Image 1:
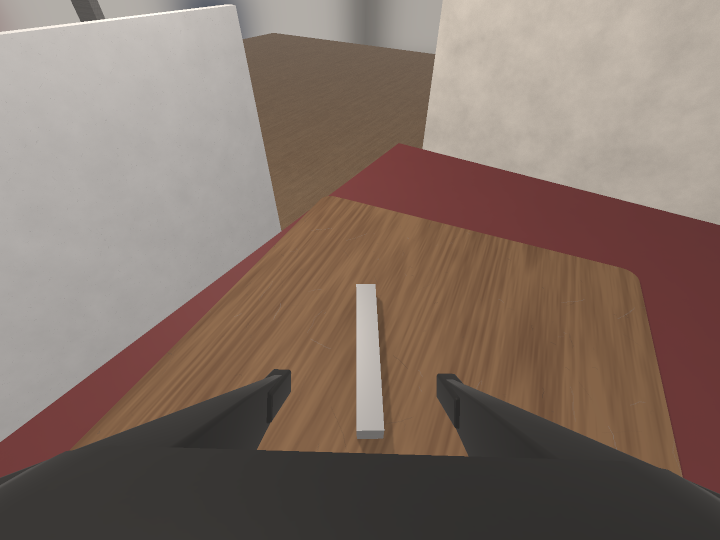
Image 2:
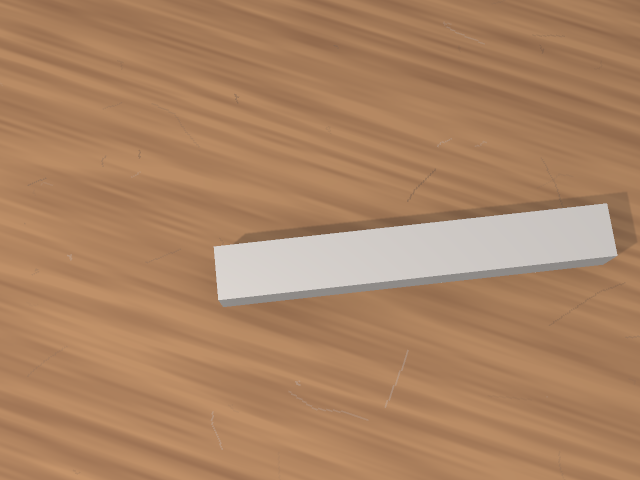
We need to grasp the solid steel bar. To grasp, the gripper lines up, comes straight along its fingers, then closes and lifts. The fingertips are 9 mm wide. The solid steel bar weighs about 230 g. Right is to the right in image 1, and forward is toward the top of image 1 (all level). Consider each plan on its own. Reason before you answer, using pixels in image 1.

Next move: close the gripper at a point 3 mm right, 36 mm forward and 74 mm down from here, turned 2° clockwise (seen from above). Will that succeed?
Open fingertips: (318, 382) and (414, 389)
Their height above the table: 8 mm
Way in: clear.
The fingers overlap it by 13 mm from their tips.
Width at the pads: 17 mm
Once gripped, the pads press on it head-on.
Weight: about 230 g
Center of mass: (367, 349)
The pads can hold that.
Answer: Yes.

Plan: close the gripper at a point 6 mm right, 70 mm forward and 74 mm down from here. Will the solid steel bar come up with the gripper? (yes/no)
Open fingertips: (325, 343) and (413, 345)
Their height above the table: 8 mm
Way in: clear.
The fingers overlap it by 13 mm from their tips.
Width at the pads: 16 mm
Once gripped, the pads press on it head-on.
Weight: about 230 g
Center of mass: (367, 349)
The pads can hold that.
Answer: yes

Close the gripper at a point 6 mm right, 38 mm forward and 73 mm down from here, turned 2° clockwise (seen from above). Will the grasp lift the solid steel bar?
Open fingertips: (322, 379) and (418, 385)
Their height above the table: 9 mm
Way in: clear.
The fingers overlap it by 11 mm from their tips.
Width at the pads: 17 mm
Once gripped, the pads press on it about 5° from head-on.
Weight: about 230 g
Center of mass: (367, 349)
The pads can hold that.
Answer: Yes.
